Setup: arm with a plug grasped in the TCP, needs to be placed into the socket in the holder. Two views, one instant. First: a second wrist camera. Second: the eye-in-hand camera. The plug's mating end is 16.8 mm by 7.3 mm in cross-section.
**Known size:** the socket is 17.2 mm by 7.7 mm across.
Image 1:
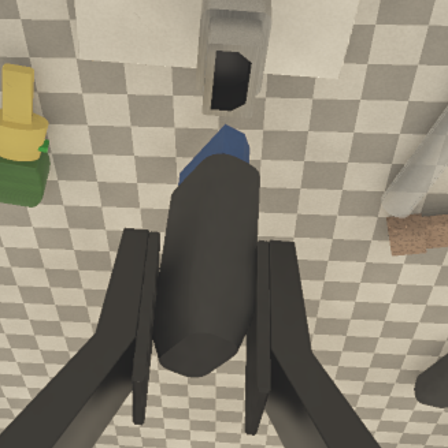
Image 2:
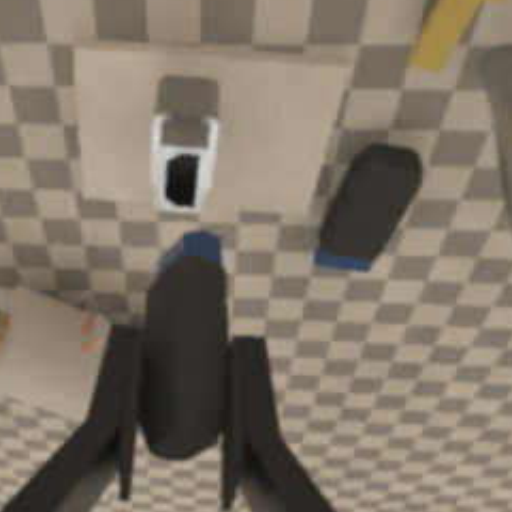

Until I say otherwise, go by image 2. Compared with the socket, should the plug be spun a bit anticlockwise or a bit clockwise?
anticlockwise

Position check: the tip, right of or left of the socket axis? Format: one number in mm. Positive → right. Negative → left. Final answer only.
2

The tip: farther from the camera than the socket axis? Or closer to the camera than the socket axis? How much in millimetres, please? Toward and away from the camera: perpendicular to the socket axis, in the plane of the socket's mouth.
0 mm

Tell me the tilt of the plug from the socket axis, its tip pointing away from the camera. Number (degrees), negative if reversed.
-2

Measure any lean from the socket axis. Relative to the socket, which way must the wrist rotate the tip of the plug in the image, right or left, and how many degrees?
Right, 2 degrees

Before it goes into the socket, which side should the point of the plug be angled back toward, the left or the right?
It should be angled back toward the right.

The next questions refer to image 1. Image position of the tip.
(217, 156)

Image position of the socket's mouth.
(230, 82)

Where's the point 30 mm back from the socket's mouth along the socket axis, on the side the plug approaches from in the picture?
(227, 188)

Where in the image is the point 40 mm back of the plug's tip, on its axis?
(199, 334)

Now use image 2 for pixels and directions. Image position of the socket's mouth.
(181, 181)

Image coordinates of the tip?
(185, 251)

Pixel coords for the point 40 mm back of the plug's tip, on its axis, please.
(183, 425)

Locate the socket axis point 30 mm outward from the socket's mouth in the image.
(173, 280)

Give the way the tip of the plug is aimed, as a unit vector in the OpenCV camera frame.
[0.05, -0.78, 0.62]

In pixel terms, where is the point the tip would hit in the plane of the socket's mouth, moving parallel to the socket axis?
(190, 182)

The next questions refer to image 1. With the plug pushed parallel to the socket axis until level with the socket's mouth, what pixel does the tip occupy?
(221, 81)

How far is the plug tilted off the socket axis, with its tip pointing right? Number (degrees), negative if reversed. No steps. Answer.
2

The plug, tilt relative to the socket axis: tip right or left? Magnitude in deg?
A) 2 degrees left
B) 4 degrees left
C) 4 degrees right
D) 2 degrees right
D
